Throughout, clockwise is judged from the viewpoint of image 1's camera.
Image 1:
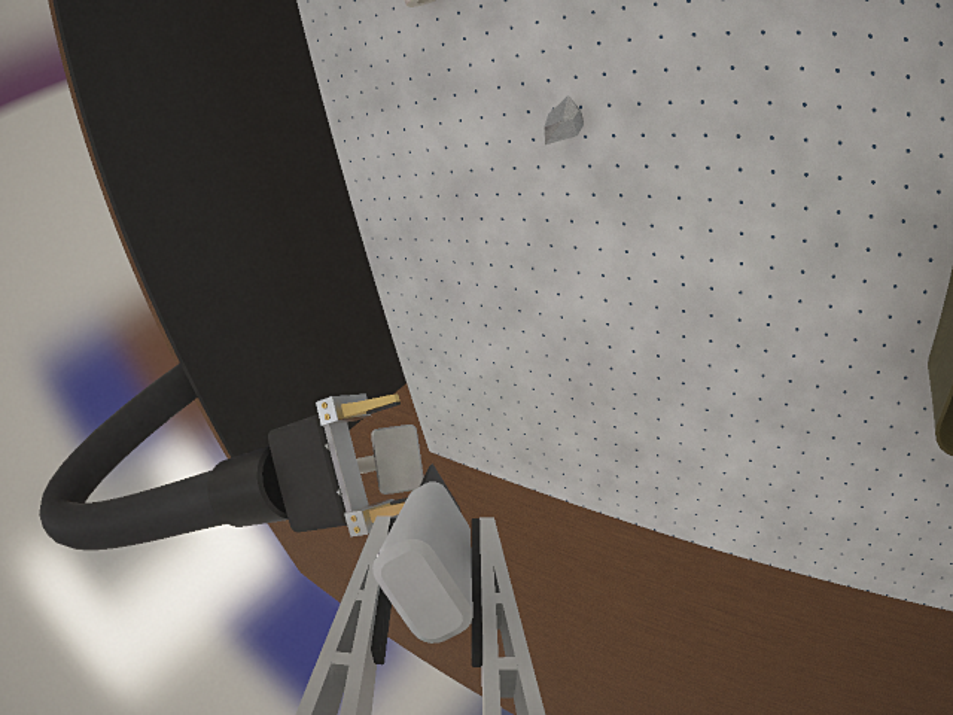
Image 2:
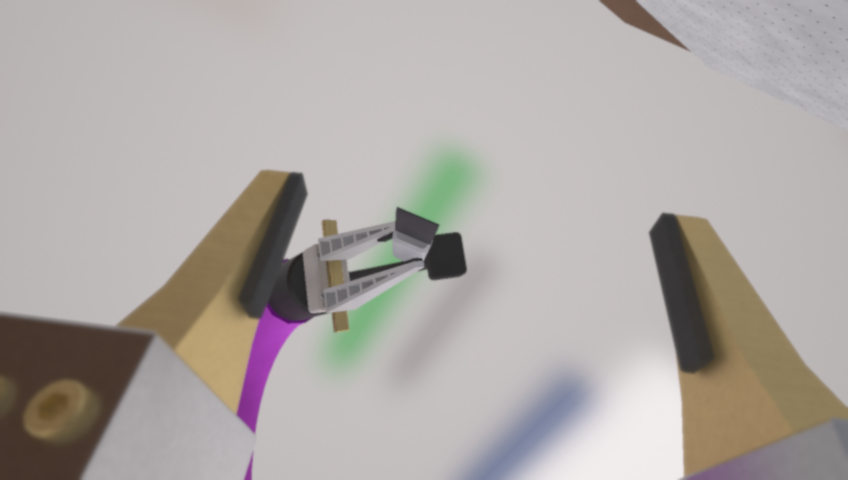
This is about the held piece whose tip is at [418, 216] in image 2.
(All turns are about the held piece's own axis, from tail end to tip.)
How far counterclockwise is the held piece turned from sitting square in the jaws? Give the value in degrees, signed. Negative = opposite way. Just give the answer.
31

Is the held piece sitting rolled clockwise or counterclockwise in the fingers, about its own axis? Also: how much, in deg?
Counterclockwise, 31°
